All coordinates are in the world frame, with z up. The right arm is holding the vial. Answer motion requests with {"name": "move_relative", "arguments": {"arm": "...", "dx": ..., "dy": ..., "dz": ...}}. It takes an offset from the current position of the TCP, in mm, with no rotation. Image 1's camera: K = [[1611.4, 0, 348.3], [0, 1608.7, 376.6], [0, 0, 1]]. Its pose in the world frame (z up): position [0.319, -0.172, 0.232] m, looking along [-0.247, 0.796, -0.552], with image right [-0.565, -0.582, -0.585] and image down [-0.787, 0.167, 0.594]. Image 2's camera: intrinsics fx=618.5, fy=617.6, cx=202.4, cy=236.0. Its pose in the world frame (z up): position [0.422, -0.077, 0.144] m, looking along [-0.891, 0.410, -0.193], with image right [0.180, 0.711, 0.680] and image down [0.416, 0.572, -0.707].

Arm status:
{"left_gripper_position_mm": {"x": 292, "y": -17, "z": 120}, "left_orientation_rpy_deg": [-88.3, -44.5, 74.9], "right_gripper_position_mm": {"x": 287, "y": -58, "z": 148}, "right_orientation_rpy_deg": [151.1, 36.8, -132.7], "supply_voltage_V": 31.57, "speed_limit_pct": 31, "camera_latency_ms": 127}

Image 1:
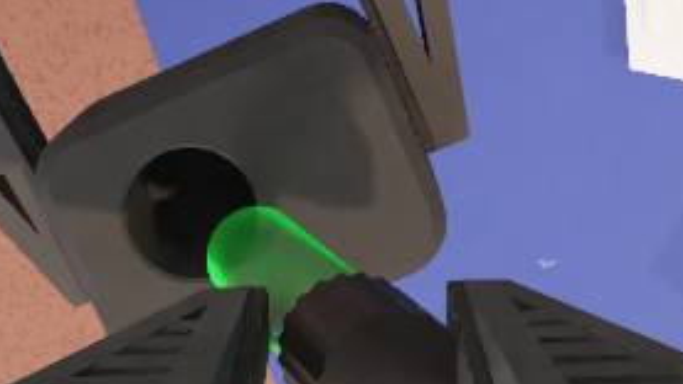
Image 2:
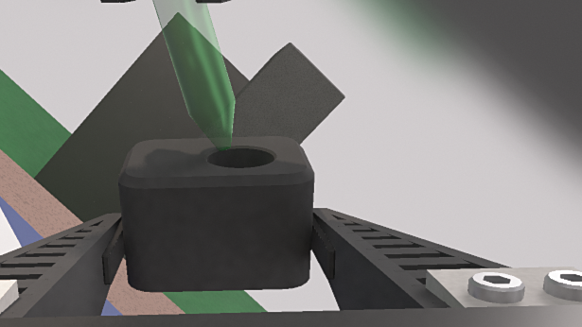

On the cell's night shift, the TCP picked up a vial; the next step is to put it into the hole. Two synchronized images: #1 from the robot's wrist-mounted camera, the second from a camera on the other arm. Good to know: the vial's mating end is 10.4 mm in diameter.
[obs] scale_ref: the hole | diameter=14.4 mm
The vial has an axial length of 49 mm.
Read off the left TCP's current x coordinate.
292

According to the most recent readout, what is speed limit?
31%

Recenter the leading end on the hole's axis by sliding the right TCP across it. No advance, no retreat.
{"name": "move_relative", "arguments": {"arm": "right", "dx": 4, "dy": 2, "dz": 2}}
